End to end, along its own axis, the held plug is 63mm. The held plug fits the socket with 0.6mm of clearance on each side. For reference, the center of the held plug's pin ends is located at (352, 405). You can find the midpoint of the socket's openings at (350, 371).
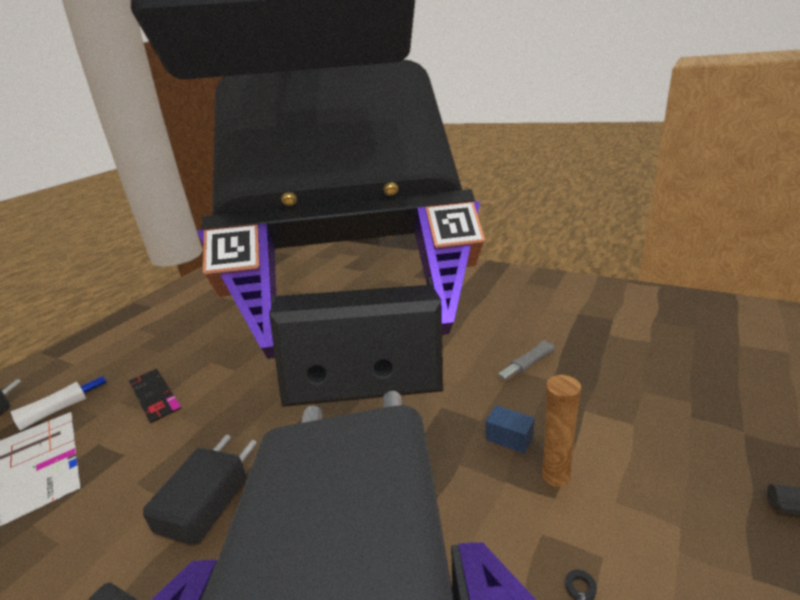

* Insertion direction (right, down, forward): [-0.11, -0.30, 0.95]
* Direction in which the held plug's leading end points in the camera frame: [-0.05, -0.33, 0.94]
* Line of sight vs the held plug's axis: 32°
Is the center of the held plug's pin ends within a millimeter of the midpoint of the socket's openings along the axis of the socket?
No
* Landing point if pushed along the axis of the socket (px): (351, 361)
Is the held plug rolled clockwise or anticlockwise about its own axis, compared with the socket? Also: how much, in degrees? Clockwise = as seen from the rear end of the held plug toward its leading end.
8° anticlockwise
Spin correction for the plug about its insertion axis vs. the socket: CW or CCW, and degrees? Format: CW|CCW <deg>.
CW 8
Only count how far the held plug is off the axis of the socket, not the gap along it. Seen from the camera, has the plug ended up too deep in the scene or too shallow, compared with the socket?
Too shallow
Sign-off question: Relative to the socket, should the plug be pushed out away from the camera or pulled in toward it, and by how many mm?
Out away from the camera, 3 mm
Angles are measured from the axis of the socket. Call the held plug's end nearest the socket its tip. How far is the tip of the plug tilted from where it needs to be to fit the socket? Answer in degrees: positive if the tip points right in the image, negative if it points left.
+3°
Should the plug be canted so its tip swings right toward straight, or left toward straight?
Left
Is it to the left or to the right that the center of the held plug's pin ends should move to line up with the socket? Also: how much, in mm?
0 mm
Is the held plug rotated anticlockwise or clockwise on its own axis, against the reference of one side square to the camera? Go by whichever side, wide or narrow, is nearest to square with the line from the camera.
Anticlockwise
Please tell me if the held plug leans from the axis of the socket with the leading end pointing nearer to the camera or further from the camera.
Nearer
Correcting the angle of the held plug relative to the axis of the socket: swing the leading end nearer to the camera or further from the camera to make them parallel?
Further
